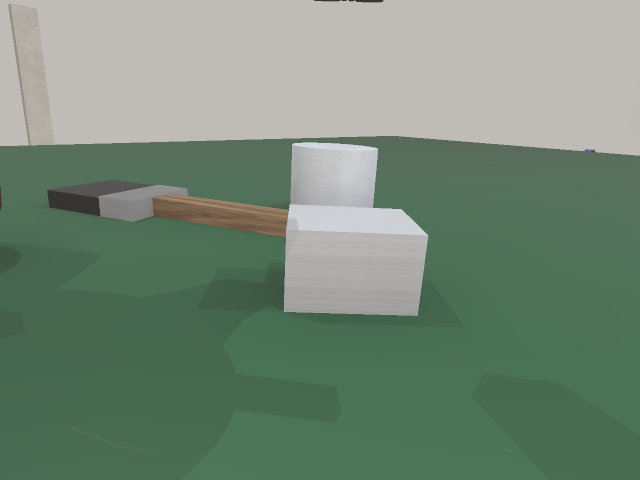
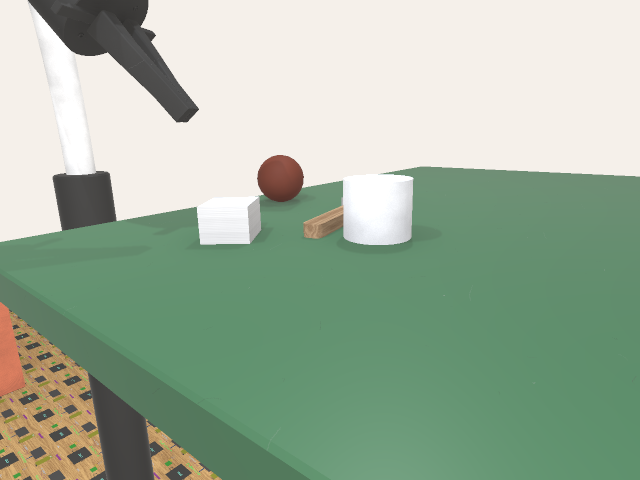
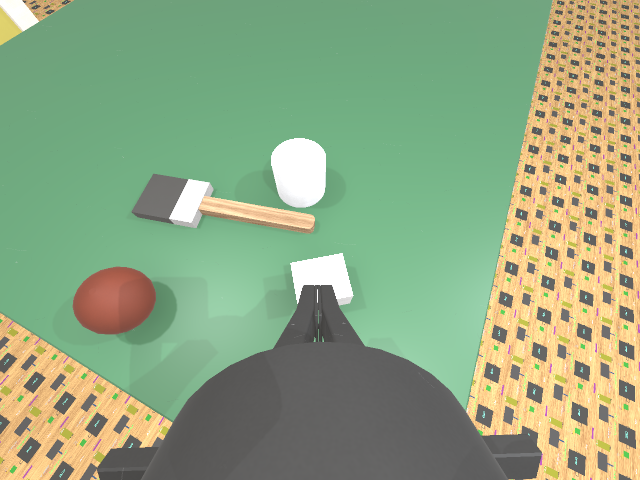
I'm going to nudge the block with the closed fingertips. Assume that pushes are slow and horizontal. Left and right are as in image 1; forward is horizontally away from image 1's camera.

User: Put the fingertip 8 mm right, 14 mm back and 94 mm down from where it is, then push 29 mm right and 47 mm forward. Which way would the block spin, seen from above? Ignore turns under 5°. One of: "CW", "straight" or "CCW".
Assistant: CCW
